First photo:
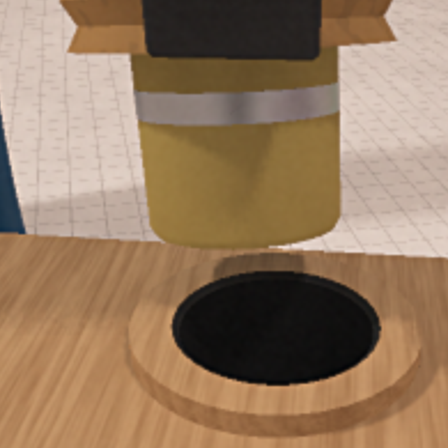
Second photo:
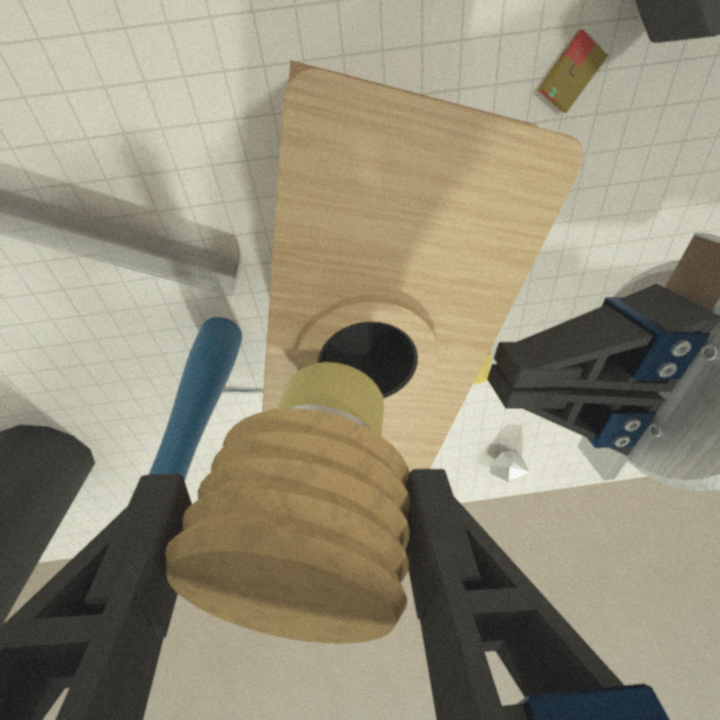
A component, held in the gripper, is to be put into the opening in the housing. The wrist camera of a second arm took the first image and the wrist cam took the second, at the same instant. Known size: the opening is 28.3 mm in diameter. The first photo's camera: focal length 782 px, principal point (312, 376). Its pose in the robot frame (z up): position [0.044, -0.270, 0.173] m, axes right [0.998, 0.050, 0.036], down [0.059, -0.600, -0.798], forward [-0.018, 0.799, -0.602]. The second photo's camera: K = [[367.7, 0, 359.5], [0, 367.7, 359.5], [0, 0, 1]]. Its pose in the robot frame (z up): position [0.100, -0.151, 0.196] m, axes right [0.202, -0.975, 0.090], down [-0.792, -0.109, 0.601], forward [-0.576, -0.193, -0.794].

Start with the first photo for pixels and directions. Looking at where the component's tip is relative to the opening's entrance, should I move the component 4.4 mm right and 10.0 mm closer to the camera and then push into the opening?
No. Swing the component's back end 3° right and 13° closer to the camera, pivoting on its tip. Then make that move, and push it straight in.
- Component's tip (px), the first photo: (246, 225)
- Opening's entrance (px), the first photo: (276, 322)
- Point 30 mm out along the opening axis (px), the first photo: (279, 115)
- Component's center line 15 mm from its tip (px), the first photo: (239, 118)
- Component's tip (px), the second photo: (335, 399)
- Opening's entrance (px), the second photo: (368, 364)
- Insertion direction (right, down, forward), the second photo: [-0.09, -0.60, 0.79]
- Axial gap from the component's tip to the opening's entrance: 10.4 mm
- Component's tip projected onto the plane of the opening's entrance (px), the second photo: (333, 375)
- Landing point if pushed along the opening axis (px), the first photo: (247, 286)
